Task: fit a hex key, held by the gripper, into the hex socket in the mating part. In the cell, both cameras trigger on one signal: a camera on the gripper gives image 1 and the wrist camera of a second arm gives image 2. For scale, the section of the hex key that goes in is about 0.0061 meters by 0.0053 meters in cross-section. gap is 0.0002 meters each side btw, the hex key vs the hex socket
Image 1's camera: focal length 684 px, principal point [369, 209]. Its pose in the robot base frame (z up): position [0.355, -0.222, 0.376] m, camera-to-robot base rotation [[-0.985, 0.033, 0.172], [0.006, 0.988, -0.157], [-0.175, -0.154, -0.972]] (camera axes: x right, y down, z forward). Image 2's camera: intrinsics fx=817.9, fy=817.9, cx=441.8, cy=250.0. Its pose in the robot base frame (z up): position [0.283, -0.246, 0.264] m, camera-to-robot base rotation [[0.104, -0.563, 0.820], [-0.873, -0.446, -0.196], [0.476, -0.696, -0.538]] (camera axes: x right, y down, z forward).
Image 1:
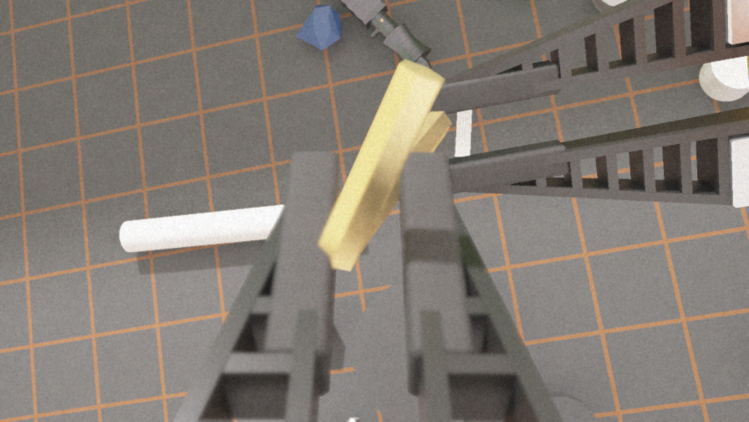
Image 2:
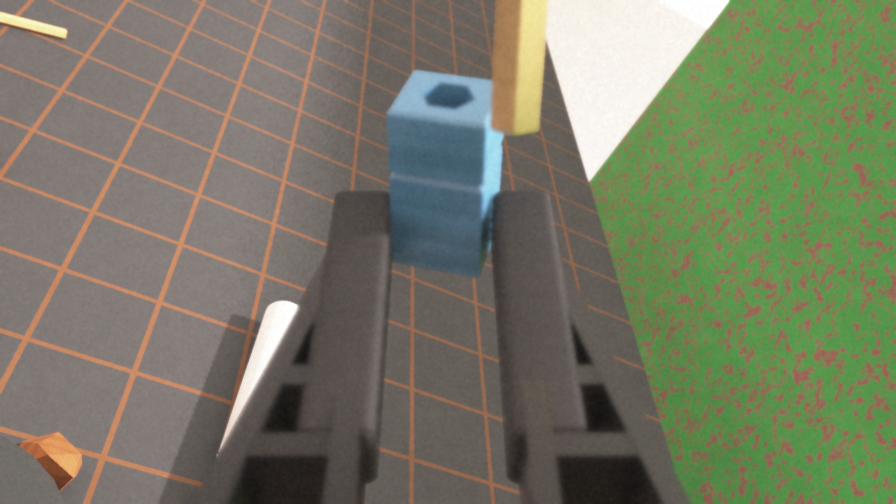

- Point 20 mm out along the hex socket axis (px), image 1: [405, 184]
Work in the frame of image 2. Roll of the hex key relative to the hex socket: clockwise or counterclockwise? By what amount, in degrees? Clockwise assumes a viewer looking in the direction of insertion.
Clockwise, 19.9°
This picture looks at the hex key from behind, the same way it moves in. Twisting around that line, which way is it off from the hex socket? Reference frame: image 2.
Clockwise.
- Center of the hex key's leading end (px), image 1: [438, 123]
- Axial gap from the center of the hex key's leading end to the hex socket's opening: 1 mm
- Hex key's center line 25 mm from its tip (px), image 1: [414, 151]
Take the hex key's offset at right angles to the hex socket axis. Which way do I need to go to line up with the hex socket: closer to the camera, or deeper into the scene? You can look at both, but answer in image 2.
Deeper into the scene.
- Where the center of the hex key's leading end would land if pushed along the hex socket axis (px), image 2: [513, 133]
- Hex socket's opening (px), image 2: [448, 95]
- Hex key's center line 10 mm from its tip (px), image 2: [519, 36]
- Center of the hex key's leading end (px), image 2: [514, 128]
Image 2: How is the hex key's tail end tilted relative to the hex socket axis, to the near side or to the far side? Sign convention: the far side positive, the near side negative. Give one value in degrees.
12.3
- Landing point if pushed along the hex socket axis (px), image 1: [438, 122]
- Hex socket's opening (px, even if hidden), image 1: [406, 159]
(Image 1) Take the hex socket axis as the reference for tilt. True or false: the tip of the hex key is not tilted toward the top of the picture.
False
